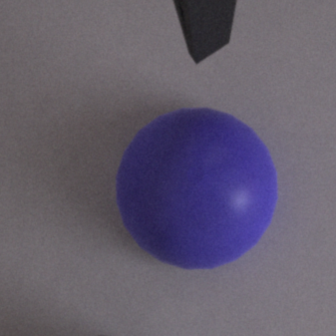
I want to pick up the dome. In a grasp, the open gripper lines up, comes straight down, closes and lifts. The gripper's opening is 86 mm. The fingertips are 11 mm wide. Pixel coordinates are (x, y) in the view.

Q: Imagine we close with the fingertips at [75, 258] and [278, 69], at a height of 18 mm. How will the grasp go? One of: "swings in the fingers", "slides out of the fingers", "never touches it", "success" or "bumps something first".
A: slides out of the fingers
